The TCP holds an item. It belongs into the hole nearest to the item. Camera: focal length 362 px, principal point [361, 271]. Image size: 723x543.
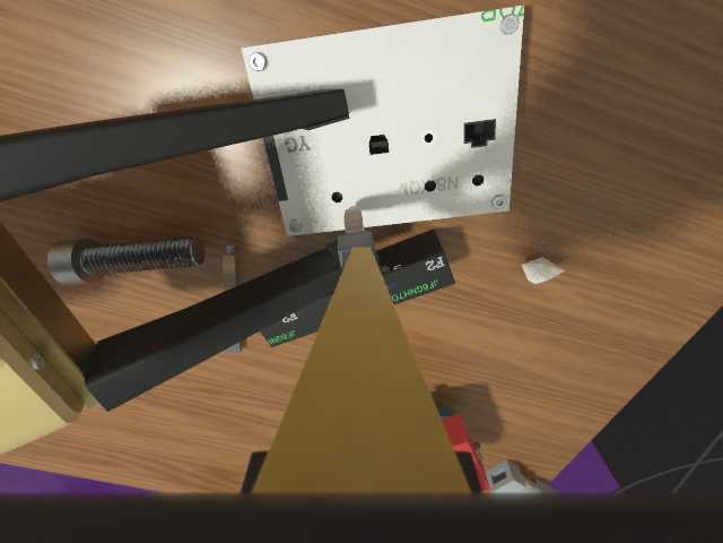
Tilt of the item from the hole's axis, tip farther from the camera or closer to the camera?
Farther

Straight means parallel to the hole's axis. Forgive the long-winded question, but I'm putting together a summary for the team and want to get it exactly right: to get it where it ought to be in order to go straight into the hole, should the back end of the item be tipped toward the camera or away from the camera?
Away

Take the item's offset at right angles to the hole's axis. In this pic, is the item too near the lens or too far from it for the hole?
Too far

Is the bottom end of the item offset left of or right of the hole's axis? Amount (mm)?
Right, 8 mm

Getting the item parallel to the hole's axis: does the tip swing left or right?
Right

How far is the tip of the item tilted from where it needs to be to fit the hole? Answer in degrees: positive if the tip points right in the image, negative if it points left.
-3°
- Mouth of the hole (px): [337, 197]
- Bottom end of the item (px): [353, 210]
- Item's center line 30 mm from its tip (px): [355, 234]
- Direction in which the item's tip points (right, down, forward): [-0.05, -0.47, 0.88]
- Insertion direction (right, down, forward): [0.01, -0.48, 0.87]
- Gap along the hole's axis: 7 mm
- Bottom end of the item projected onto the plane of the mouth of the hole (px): [353, 206]
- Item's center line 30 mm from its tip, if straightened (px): [351, 236]
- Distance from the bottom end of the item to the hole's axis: 9 mm
